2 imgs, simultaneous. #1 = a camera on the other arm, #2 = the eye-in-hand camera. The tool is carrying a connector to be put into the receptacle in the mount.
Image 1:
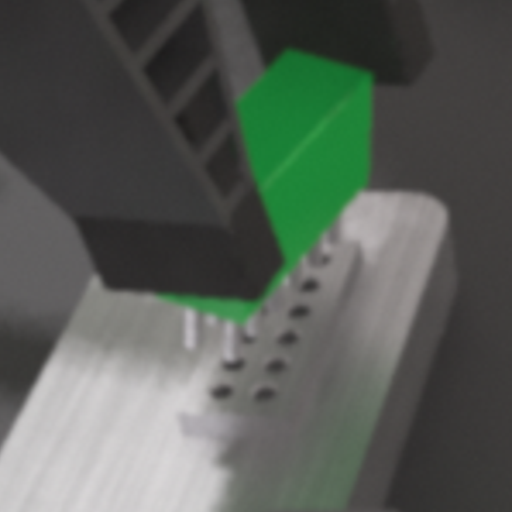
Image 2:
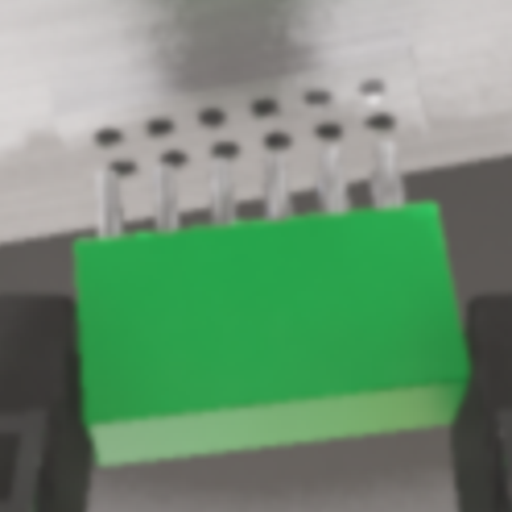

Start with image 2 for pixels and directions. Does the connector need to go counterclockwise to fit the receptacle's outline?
Yes
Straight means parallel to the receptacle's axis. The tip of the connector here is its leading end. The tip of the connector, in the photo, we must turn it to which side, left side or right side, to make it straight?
right
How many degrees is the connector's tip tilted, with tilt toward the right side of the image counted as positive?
-3.9°
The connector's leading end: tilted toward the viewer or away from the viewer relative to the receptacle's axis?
Toward
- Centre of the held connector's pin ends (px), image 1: (265, 290)
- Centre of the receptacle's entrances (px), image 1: (272, 322)
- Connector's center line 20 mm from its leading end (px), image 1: (266, 151)
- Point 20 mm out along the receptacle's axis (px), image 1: (244, 187)
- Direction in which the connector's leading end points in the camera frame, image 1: [-0.11, 0.82, 0.56]
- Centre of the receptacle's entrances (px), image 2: (244, 131)
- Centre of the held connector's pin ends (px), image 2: (246, 174)
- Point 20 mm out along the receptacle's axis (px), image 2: (255, 315)
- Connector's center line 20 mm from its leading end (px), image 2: (273, 381)
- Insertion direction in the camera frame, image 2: [-0.06, -0.77, 0.64]
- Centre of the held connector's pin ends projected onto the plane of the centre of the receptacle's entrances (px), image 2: (243, 131)
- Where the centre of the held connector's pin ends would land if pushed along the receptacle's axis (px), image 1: (272, 323)
